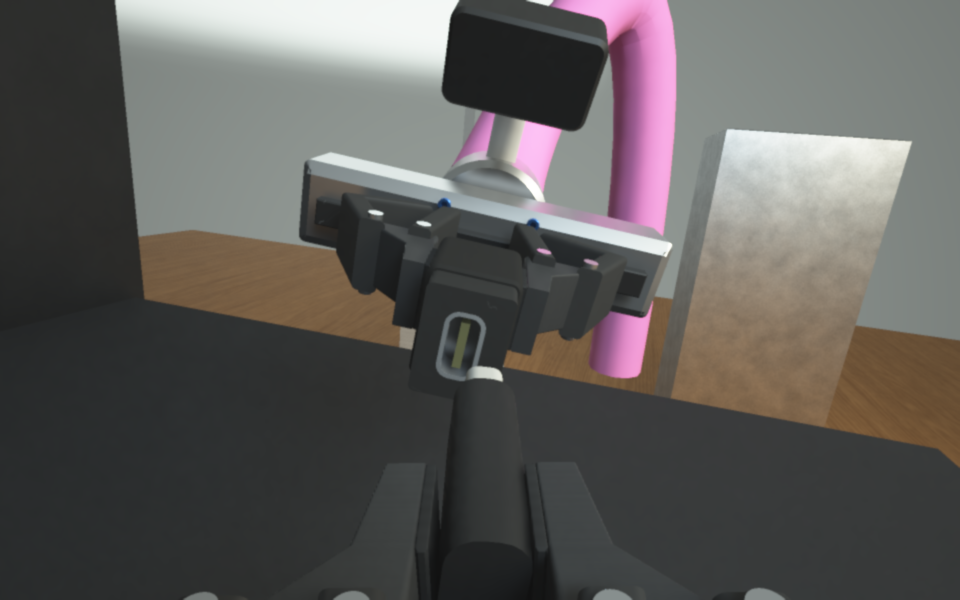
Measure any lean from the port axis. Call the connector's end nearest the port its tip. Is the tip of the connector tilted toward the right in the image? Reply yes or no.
no

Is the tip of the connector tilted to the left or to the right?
The tip is tilted to the left.

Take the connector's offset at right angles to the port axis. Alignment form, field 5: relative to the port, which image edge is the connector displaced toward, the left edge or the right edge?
Right edge

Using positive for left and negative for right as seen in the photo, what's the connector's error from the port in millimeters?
-6.2 mm

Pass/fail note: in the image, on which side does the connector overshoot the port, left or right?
Right

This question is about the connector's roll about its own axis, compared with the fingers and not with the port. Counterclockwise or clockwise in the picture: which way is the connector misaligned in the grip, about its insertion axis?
clockwise

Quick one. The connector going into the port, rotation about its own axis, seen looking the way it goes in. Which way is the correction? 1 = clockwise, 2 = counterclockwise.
1

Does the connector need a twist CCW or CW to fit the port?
It needs a 5° twist CW.
